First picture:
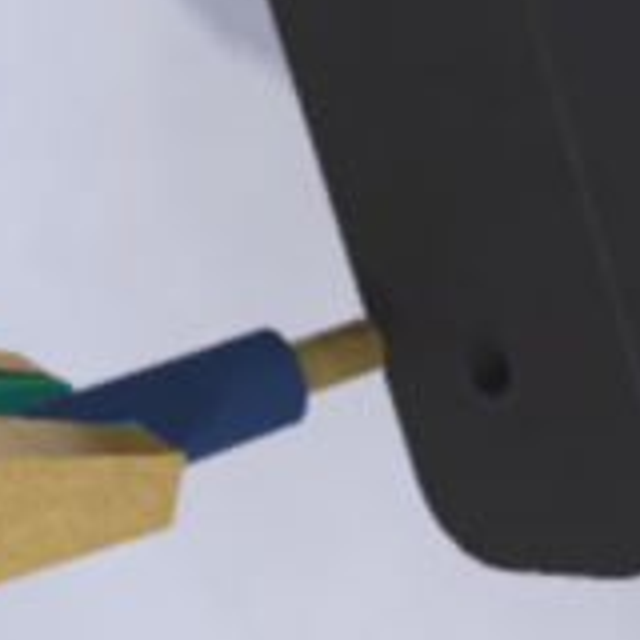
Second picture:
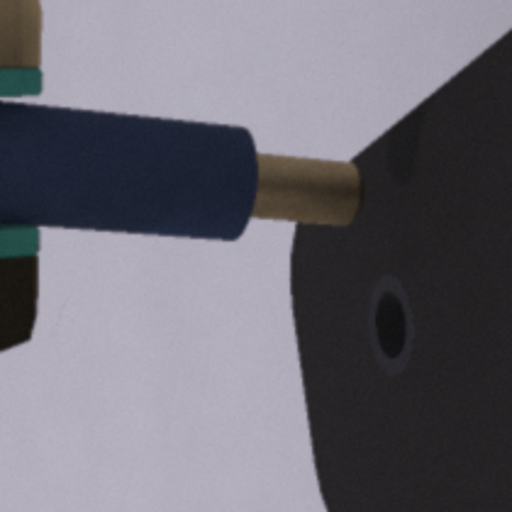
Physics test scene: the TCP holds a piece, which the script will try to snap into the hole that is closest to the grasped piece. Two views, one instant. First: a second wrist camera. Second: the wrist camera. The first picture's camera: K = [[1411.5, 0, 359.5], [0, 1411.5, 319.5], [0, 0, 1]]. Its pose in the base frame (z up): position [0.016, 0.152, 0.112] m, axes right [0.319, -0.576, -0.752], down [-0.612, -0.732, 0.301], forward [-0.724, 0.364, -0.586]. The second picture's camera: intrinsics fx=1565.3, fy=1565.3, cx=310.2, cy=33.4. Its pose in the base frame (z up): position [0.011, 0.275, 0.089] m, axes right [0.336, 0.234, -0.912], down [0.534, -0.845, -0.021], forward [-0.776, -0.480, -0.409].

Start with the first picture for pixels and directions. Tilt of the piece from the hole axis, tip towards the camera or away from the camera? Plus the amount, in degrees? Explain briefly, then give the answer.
If it were straight, the piece would be seen about 54° from end-on
It's seen about 59° from end-on
Its back end leans 59 - 54 = 5° away from the camera, so its tip points towards the camera
Final answer: towards, 5°
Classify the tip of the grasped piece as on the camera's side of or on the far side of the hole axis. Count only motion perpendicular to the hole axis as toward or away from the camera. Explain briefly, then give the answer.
The first picture: tip at (374, 341), hole at (487, 368)
The second picture: tip at (354, 194), hole at (391, 325)
Let g be the gap along the axis, d the offset away from the first picture's camera, and s the offset downward in the first picture
s ≈ -6.6 mm
In the first picture it looks 8.9 mm out along the axis: 0.77 g + 0.64 d + 0.02 s = 8.9
In the second picture it looks -11.2 mm across the axis (down is positive): -0.92 d + 0.39 s = -11.2
Solving: g = 3.9 mm, d = 9.4 mm
Final answer: far side
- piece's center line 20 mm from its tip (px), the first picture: (195, 406)
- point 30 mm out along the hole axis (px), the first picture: (229, 486)
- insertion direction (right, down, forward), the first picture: [0.75, -0.30, 0.59]
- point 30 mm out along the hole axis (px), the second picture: (55, 346)
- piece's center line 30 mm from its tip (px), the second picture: (11, 163)
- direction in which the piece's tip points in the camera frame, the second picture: [0.91, 0.12, 0.39]
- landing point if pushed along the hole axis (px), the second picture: (394, 193)
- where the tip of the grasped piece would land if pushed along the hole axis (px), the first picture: (403, 329)
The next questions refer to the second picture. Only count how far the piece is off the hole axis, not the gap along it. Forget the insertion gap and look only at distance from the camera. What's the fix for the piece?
Move it away from the camera.
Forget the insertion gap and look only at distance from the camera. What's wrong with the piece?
Too close to the camera.
